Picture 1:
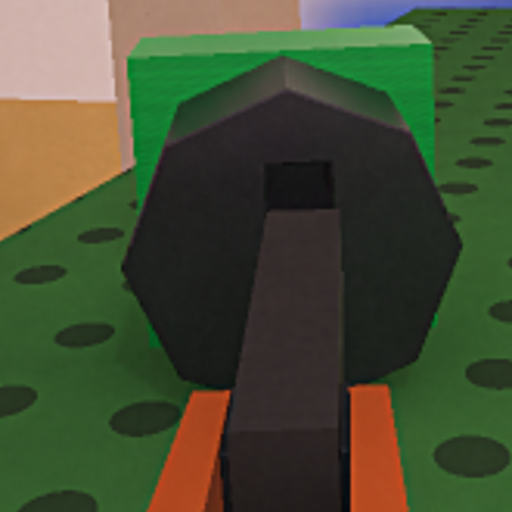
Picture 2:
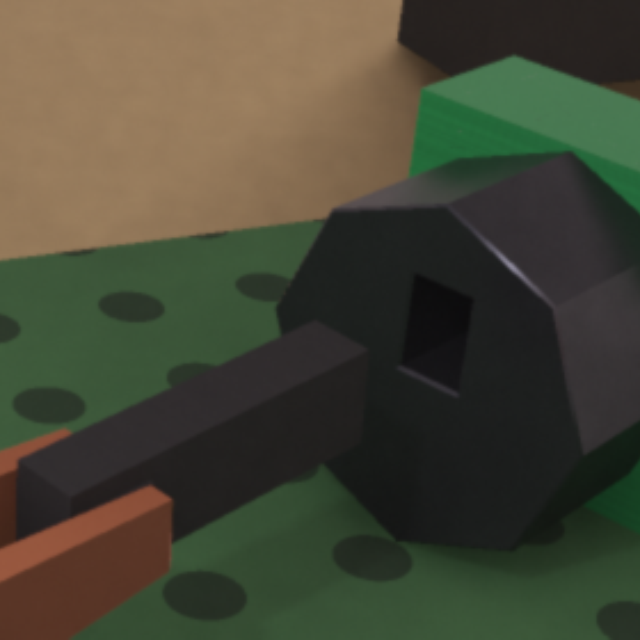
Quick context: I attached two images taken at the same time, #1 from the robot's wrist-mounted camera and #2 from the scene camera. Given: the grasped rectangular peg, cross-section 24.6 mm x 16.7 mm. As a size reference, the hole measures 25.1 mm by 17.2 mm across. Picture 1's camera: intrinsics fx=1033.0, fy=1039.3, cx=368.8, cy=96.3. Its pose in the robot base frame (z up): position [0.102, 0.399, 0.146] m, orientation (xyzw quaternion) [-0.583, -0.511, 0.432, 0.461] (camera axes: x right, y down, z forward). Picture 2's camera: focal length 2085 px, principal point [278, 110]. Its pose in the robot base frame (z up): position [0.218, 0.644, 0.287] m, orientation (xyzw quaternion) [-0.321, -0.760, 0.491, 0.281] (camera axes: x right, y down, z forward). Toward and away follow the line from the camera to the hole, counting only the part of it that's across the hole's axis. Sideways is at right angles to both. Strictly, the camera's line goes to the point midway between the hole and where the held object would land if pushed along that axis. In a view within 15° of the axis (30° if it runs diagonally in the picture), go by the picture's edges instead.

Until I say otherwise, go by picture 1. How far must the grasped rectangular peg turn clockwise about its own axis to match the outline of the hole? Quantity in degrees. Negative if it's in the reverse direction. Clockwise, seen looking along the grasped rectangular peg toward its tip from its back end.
0

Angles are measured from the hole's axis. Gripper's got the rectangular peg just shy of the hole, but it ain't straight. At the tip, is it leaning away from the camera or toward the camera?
Toward

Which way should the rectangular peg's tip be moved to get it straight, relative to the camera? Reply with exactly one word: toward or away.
away

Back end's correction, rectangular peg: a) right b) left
a

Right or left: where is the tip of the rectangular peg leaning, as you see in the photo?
right

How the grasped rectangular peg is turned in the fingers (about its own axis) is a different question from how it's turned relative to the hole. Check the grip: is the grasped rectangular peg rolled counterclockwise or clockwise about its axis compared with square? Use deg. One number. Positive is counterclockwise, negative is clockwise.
0
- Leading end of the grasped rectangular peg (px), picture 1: [305, 259]
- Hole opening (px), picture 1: [300, 210]
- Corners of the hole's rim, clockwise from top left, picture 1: [265, 167], [330, 163], [334, 253], [270, 257]
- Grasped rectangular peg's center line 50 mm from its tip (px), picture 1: [296, 374]
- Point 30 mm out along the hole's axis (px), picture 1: [305, 248]
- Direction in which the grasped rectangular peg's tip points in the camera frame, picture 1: [-0.02, -0.28, 0.96]
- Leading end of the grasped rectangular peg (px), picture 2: [338, 381]
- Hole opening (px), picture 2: [434, 334]
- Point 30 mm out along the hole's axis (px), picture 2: [358, 372]
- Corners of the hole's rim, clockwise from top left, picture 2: [412, 274], [471, 300], [456, 393], [398, 366]
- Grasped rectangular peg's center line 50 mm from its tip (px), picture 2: [175, 463]
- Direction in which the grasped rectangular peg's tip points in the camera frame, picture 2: [0.70, -0.26, 0.66]
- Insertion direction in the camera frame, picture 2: [0.64, -0.21, 0.74]
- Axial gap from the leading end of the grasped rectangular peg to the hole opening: 37 mm
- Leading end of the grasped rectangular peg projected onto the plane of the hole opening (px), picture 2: [433, 333]
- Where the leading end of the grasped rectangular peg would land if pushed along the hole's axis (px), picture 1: [299, 210]
